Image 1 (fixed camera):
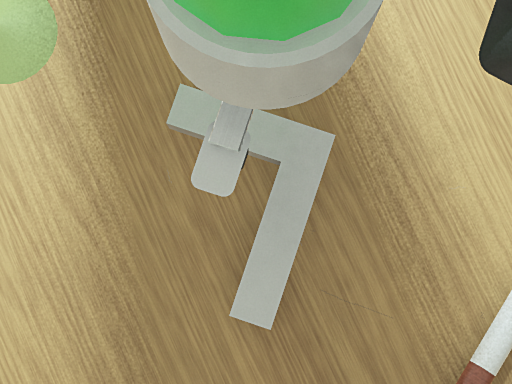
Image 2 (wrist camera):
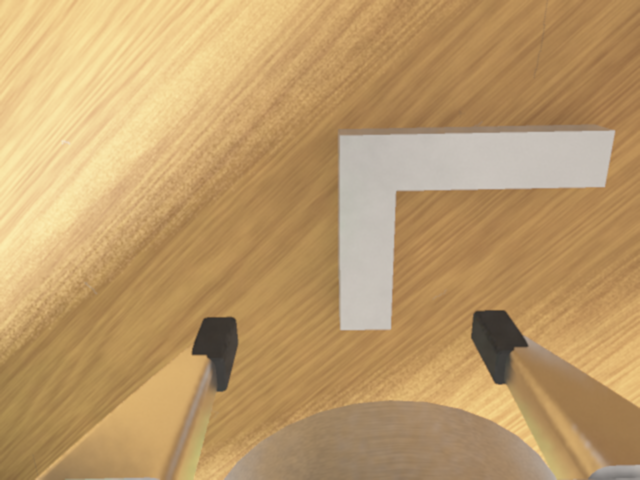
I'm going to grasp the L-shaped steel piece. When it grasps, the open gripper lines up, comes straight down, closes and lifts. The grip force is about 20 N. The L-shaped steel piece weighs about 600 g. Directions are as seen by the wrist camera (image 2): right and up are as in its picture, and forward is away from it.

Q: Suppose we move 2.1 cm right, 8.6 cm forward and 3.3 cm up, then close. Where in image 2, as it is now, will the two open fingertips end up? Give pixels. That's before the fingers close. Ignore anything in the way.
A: (311, 229) and (462, 225)

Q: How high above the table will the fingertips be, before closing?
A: 0.7 cm

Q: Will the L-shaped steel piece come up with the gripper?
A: Yes.
